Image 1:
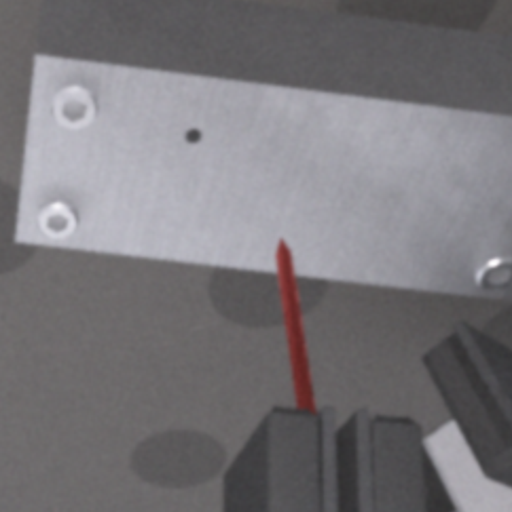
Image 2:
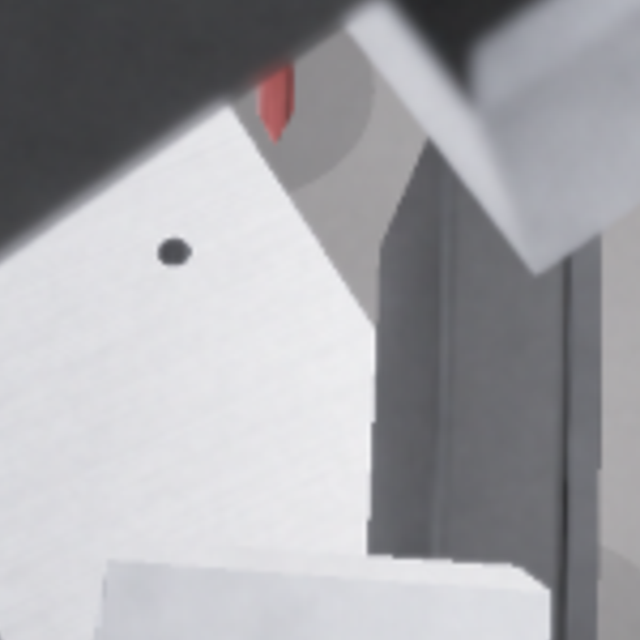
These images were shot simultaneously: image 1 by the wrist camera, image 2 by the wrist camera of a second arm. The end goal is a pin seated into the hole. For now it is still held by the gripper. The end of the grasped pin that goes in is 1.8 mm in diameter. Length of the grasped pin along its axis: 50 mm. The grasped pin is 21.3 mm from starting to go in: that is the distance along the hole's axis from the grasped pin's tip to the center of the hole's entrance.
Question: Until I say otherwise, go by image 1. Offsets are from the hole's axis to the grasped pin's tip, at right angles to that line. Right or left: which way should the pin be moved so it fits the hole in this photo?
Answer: left
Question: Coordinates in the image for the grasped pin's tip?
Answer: (281, 238)
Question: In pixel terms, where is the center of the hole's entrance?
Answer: (193, 136)
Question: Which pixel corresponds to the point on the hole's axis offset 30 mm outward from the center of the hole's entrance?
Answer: (204, 295)
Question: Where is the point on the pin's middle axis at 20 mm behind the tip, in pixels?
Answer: (299, 365)
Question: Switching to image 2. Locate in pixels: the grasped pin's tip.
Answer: (275, 141)
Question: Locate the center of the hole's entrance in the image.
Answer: (174, 252)
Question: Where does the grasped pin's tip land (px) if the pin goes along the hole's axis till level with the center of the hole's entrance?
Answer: (271, 348)
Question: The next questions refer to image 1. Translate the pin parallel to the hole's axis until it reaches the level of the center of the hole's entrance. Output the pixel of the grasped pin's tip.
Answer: (265, 130)
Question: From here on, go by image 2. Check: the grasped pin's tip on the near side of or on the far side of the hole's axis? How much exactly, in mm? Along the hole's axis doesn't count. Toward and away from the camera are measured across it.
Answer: near side, 6.9 mm
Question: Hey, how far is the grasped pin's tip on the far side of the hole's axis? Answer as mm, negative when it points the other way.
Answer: -6.9
